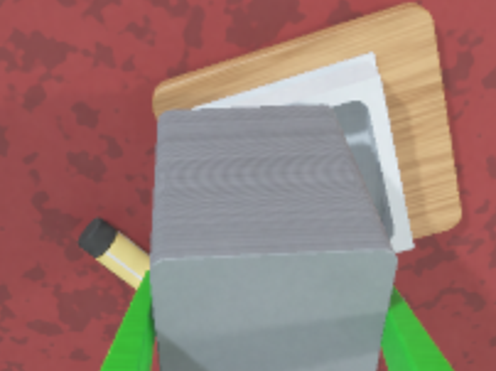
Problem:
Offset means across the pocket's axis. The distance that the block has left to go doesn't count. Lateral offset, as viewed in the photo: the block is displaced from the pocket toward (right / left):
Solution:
Left

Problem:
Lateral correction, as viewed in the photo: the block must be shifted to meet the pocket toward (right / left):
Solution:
Right

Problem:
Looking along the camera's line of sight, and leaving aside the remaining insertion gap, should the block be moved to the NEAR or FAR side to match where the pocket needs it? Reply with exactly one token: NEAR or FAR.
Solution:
FAR

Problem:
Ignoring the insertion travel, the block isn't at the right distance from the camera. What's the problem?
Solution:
It's too close to the camera.

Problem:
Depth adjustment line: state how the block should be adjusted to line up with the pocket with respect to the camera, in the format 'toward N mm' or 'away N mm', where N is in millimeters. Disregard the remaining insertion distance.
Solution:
away 11.8 mm

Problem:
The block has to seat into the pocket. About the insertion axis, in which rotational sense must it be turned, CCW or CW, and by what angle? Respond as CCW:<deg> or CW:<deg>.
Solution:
CCW:17

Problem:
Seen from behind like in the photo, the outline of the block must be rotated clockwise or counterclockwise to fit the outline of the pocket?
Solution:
counterclockwise

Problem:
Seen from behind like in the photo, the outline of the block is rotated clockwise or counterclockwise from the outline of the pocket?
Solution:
clockwise

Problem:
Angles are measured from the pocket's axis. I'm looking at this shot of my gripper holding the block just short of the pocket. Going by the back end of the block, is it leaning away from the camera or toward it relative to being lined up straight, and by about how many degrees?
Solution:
Away from the camera, 6°

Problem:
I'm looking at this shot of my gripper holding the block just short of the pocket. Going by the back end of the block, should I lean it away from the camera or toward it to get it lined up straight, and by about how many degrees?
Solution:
Toward the camera, 6°
